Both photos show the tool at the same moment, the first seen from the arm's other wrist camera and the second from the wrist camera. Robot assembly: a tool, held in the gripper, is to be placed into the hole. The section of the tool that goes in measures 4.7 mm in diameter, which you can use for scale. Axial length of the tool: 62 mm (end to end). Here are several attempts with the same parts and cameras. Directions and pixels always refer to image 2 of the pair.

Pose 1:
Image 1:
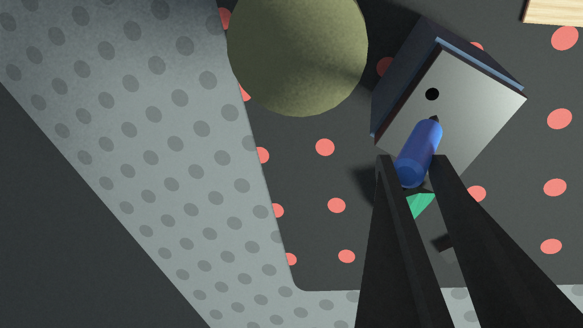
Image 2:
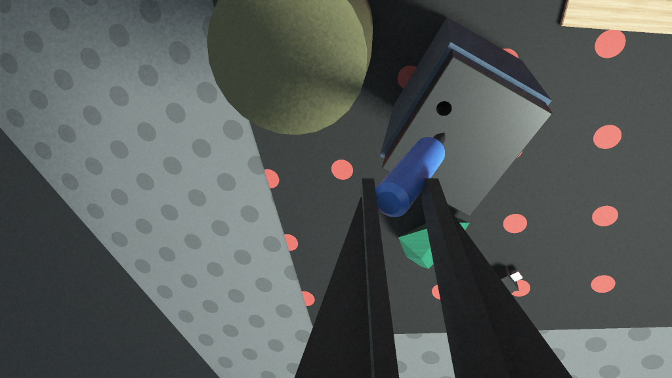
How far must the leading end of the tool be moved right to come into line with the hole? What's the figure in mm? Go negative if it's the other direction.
0.3
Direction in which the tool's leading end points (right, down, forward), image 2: [0.45, -0.42, 0.79]
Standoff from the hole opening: 19.4 mm

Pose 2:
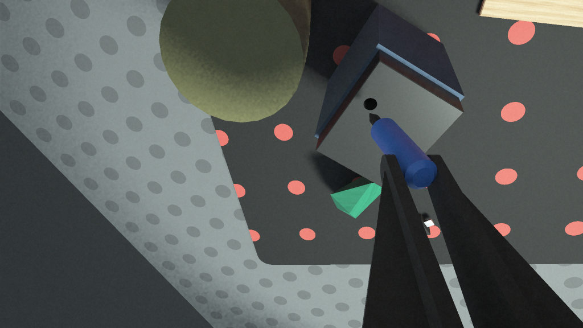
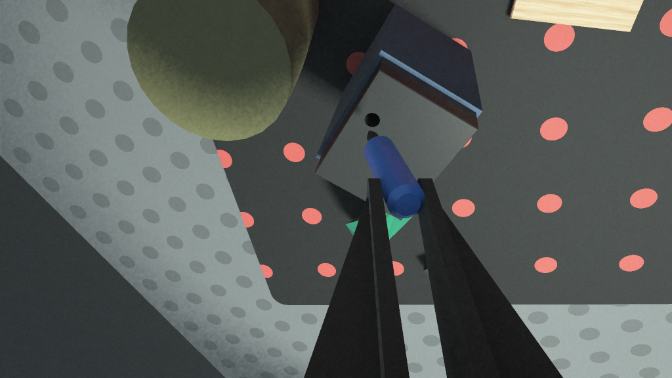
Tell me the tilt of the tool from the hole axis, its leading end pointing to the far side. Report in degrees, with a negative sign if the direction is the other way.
11
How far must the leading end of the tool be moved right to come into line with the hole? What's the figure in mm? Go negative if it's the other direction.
0.0
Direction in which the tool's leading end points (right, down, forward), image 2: [-0.12, -0.45, 0.88]
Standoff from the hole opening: 10.4 mm

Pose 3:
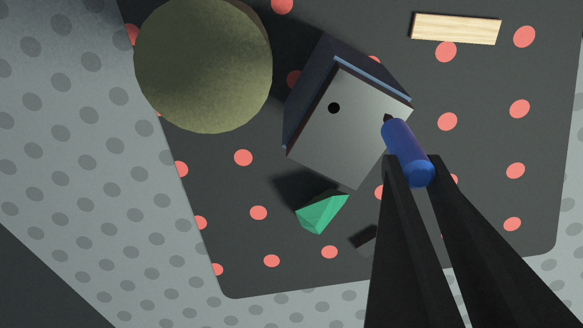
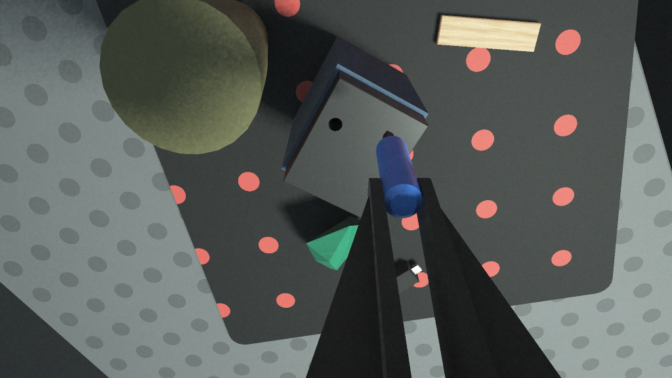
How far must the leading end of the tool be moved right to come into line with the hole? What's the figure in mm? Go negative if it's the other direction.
-22.0
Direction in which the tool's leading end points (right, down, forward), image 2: [0.02, -0.45, 0.89]
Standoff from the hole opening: 29.6 mm

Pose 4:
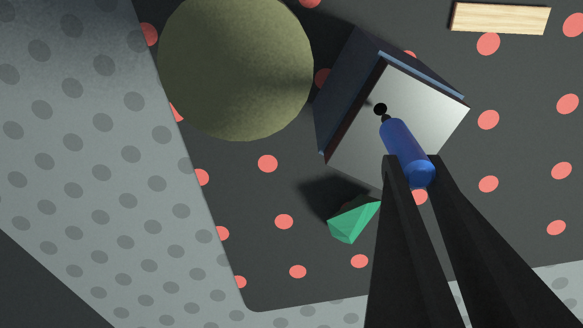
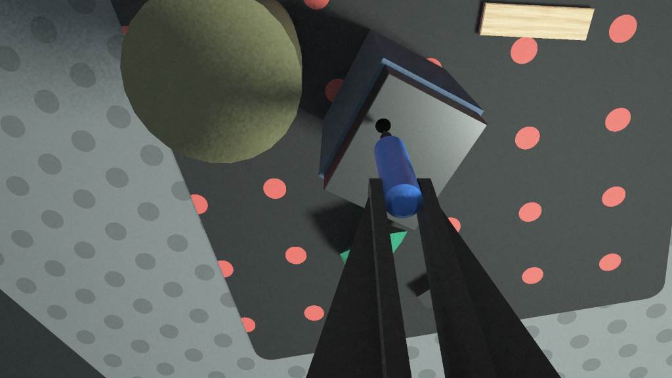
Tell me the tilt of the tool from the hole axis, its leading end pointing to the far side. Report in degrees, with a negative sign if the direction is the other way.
0
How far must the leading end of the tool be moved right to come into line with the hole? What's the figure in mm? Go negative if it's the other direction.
0.0
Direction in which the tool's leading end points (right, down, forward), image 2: [0.00, -0.45, 0.89]
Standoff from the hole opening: 6.6 mm

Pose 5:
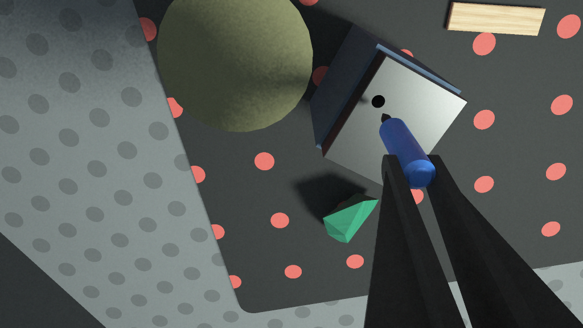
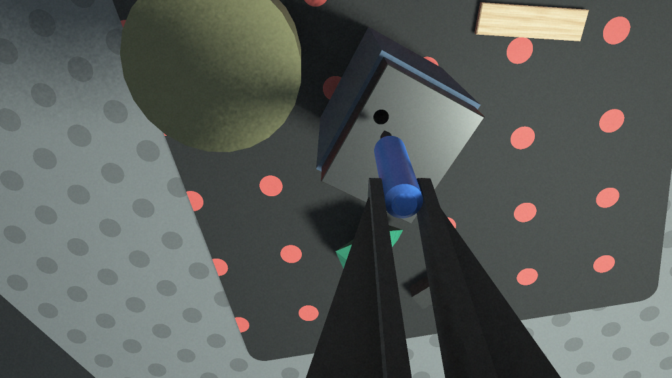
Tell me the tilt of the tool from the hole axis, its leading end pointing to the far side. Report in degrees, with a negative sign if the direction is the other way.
-1
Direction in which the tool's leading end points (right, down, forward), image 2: [0.00, -0.45, 0.89]
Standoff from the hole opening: 9.4 mm
